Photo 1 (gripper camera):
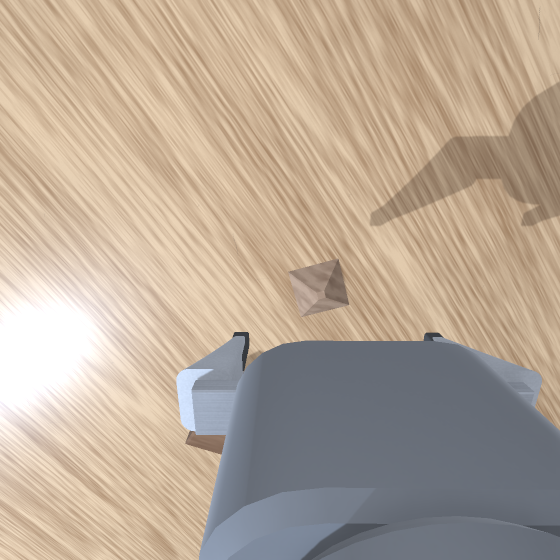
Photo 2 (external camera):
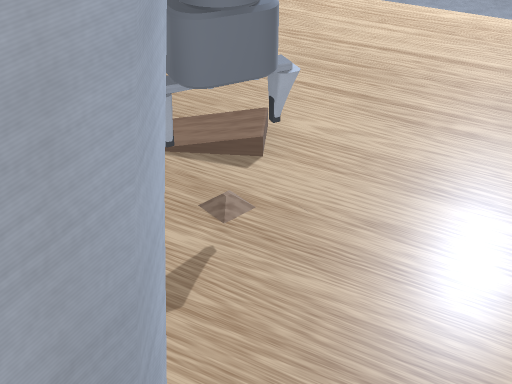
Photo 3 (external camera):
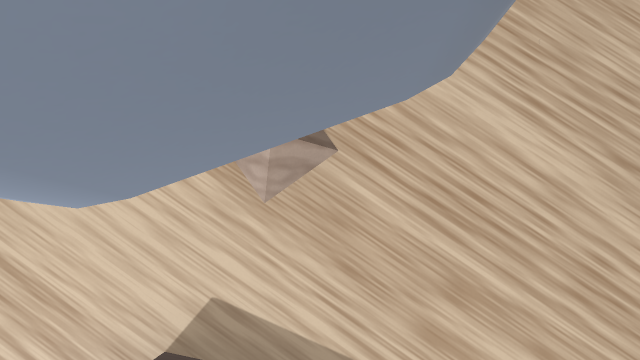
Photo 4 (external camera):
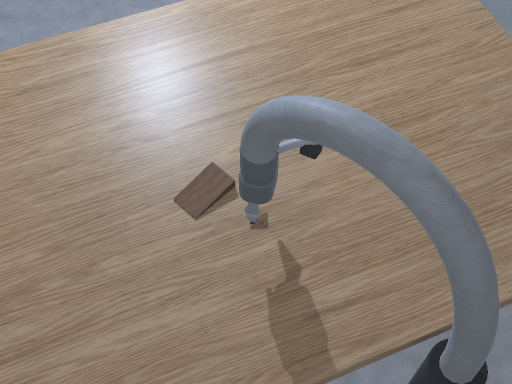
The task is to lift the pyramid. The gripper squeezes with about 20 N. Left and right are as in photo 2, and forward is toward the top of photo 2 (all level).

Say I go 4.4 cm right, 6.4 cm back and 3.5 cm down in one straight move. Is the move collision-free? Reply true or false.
true
